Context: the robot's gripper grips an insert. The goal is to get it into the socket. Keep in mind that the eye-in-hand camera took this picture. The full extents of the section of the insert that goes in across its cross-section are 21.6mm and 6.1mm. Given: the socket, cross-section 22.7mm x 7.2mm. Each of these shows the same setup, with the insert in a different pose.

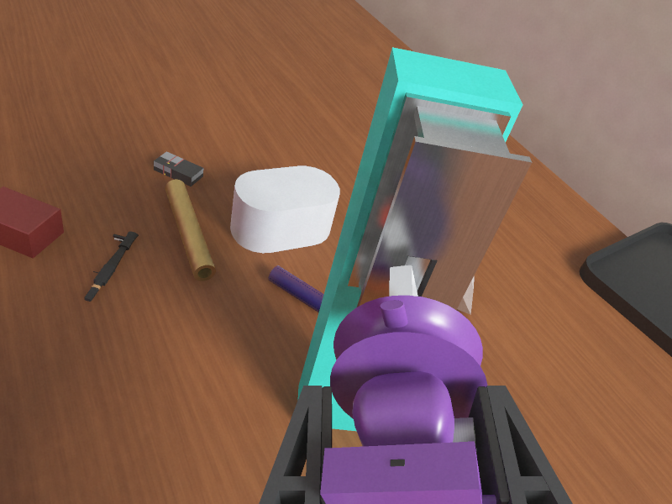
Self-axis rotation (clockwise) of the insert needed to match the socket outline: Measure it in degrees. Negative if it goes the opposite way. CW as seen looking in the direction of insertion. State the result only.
25

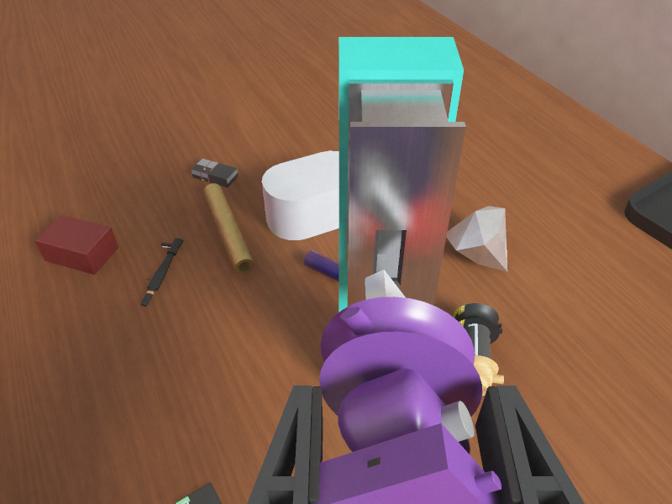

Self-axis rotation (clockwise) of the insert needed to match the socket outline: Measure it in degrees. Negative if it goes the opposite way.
32

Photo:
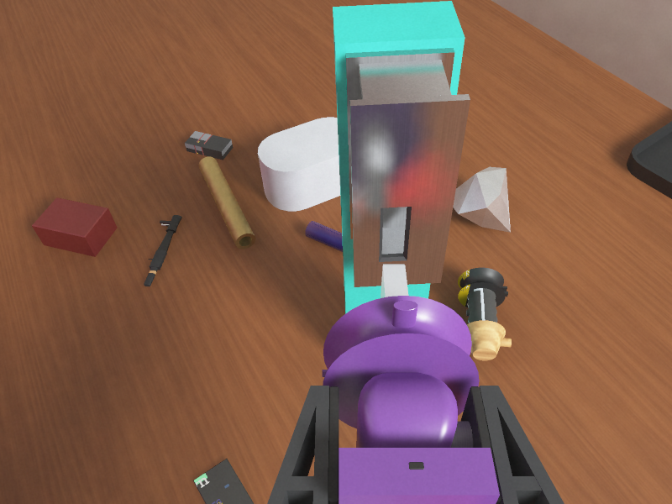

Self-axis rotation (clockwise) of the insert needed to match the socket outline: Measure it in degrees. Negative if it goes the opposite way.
-2

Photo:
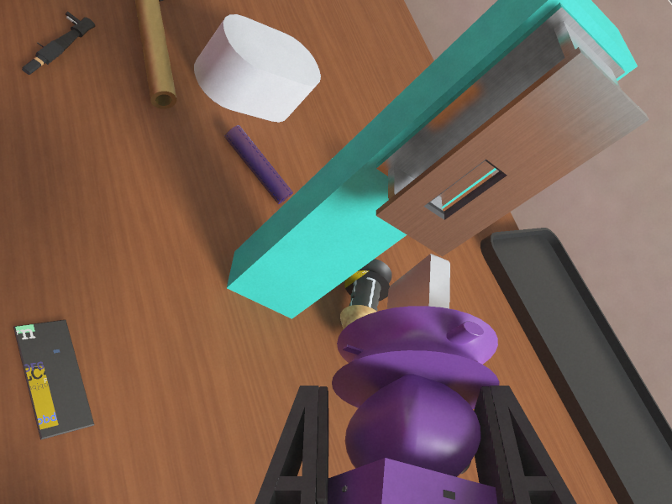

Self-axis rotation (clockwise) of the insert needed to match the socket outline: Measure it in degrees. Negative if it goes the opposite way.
11

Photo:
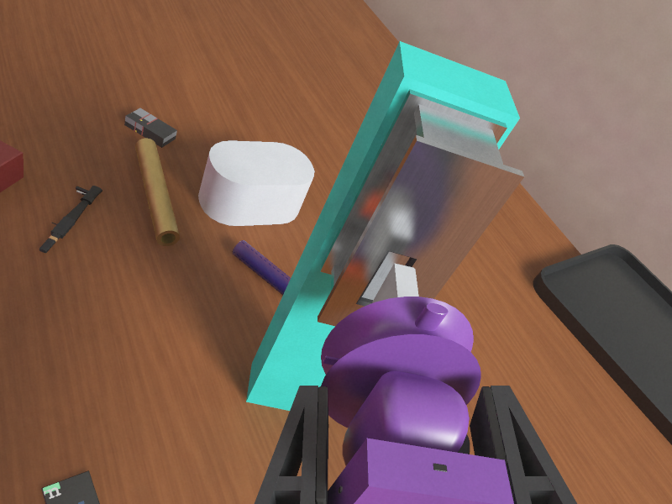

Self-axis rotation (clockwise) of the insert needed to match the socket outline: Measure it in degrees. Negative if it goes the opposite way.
2

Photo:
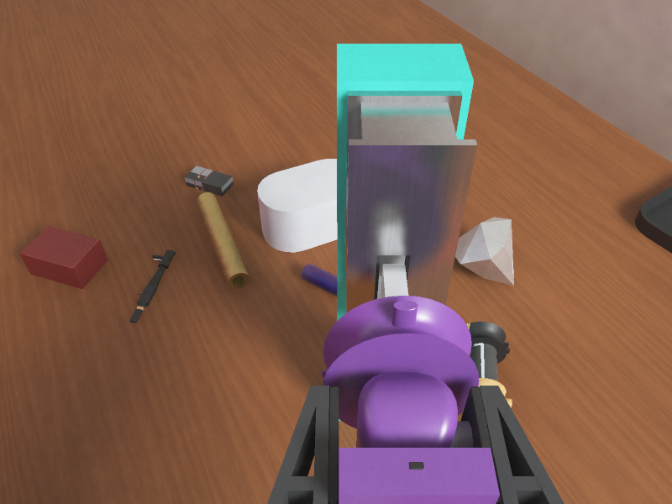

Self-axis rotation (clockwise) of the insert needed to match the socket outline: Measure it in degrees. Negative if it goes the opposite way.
0

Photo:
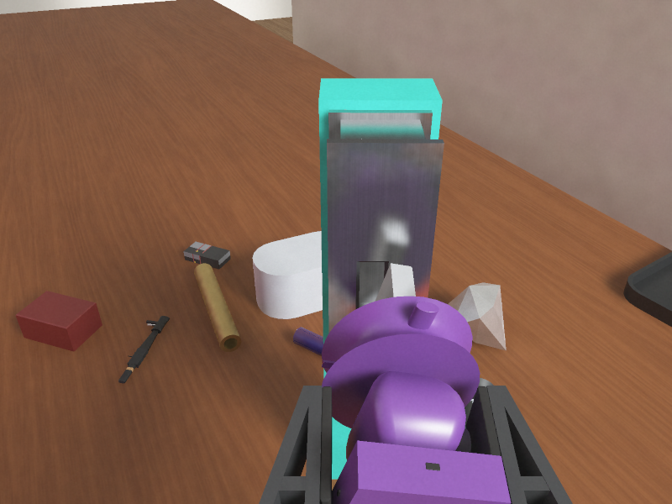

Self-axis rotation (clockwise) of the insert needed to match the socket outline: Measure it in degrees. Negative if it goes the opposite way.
-13

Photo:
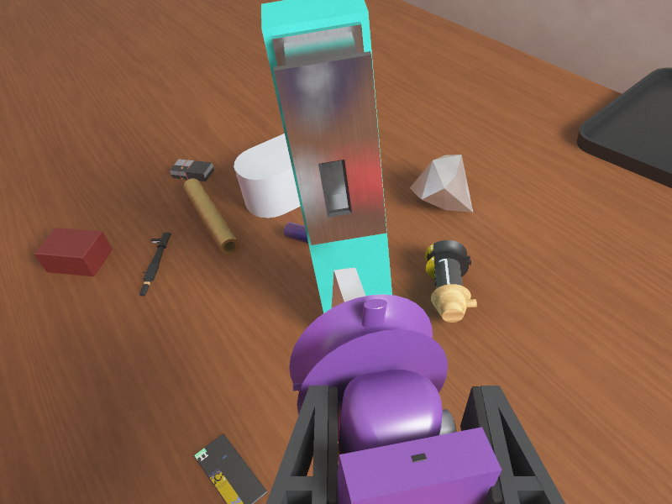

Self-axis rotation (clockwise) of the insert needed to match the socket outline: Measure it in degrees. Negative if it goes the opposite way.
-10
